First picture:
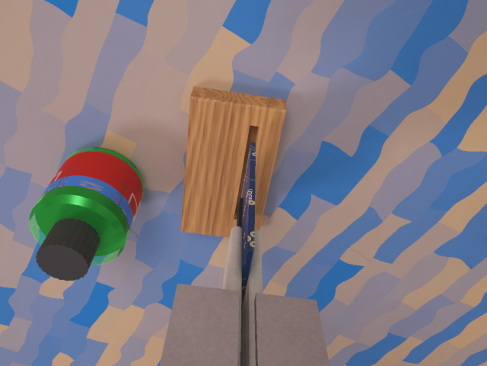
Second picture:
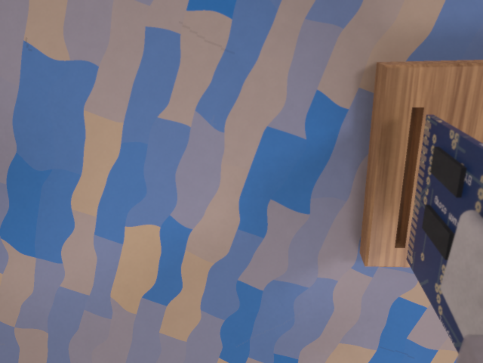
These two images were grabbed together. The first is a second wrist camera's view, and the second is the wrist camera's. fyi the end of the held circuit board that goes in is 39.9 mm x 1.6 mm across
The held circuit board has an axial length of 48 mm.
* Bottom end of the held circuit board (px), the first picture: (244,191)
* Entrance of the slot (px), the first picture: (245,176)
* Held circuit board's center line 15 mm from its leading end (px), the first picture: (242,220)
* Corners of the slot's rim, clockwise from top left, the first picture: (249,125), (258,126), (241,220), (233,219)
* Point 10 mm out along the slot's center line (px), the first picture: (244,193)
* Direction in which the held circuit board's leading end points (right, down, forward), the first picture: [0.03, -0.59, 0.81]
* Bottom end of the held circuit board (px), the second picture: (418,191)
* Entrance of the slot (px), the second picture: (408,182)
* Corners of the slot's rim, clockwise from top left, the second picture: (412,107), (424,107), (405,248), (394,248)
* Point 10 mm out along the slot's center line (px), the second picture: (420,197)
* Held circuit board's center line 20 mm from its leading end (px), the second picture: (449,228)
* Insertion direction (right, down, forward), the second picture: [0.07, -0.37, 0.93]
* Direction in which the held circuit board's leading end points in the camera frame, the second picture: [0.08, -0.36, 0.93]
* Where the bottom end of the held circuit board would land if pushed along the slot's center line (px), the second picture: (408,180)
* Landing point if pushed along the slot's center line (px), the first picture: (245,178)
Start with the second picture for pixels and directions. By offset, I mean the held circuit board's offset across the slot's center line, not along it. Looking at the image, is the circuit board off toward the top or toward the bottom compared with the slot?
It's off toward the top of the image.
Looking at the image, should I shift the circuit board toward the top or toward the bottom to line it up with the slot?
Shift it toward the bottom of the image.
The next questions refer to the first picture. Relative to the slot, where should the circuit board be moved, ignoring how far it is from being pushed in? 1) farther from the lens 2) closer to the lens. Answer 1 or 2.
2
